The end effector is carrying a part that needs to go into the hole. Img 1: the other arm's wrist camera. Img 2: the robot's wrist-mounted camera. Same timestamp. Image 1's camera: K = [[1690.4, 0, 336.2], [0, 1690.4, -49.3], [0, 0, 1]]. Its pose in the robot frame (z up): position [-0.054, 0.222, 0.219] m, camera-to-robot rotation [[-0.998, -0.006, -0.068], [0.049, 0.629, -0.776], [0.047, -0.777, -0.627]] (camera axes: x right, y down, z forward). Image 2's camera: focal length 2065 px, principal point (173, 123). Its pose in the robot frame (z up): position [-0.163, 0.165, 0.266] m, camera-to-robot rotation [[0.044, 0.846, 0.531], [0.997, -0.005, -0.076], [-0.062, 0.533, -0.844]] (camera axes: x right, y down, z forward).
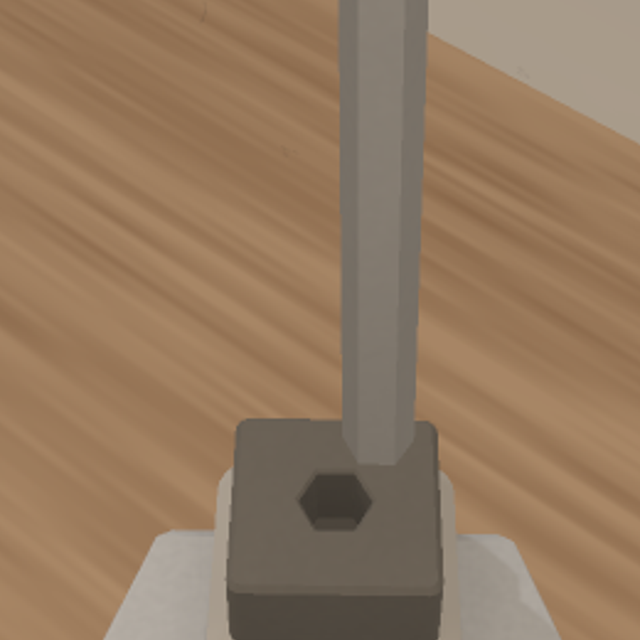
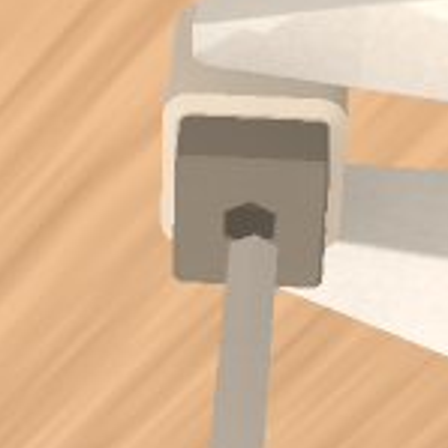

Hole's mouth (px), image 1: (335, 499)
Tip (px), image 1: (378, 440)
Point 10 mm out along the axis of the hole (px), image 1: (336, 406)
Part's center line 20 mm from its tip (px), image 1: (380, 219)
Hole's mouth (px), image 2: (249, 225)
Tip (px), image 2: (252, 253)
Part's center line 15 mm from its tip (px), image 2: (242, 376)
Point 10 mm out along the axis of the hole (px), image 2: (245, 299)
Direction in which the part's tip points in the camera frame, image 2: [0.08, -0.58, 0.81]
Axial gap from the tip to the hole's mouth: 0.7 cm
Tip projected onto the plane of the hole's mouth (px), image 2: (255, 201)
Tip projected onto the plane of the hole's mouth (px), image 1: (375, 505)

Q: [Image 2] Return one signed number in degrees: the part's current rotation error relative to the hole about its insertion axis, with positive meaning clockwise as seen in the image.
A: 4

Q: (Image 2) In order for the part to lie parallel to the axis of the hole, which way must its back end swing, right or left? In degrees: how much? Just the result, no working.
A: 1° right

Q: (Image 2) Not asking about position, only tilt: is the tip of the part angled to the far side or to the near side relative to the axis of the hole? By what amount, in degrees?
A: 1° to the near side

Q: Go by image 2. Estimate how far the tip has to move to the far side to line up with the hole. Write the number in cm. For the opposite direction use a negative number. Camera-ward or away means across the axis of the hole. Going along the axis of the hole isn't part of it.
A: 0.3

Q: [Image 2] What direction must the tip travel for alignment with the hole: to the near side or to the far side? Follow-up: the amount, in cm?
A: 0.3 cm to the far side

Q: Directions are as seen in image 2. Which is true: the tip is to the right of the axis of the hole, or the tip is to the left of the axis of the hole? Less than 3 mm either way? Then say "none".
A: none

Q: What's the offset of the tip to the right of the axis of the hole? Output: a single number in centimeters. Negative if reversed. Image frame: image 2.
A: 0.0
